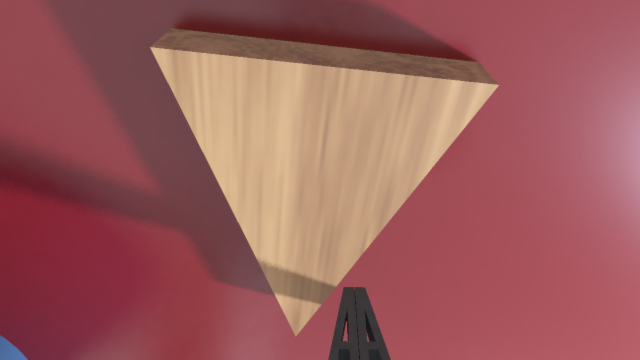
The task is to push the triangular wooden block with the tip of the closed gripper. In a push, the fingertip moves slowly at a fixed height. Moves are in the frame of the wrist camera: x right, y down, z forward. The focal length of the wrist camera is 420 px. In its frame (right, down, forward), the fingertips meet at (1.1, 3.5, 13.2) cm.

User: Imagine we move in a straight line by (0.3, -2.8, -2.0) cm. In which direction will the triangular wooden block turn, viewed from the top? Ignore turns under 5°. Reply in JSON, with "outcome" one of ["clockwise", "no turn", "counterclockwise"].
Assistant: {"outcome": "no turn"}

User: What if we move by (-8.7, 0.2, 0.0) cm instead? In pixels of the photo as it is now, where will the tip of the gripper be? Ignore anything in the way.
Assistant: (77, 298)

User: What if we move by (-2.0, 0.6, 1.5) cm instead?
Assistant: (293, 298)
